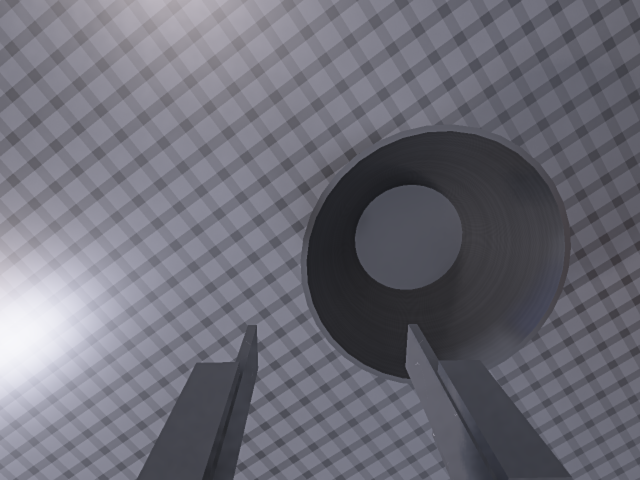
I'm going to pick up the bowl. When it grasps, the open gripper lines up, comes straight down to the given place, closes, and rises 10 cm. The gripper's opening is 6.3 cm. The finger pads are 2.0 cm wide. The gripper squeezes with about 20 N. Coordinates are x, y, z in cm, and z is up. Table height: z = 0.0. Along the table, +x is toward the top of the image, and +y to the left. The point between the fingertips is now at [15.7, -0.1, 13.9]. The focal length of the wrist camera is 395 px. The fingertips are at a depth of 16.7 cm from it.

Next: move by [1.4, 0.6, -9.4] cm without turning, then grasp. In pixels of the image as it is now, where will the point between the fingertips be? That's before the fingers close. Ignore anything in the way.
[314, 253]

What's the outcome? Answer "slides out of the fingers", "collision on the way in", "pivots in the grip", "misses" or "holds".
pivots in the grip

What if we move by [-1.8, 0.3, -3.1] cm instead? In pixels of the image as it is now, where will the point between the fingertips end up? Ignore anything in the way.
[323, 346]

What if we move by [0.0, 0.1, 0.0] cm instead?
[329, 345]
